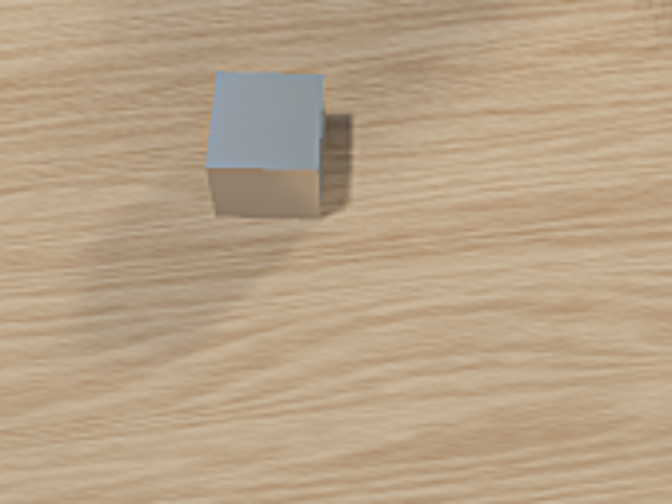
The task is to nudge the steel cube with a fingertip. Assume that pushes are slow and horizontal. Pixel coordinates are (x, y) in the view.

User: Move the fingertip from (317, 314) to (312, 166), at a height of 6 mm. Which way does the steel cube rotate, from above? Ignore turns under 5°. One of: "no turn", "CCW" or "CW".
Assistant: CCW
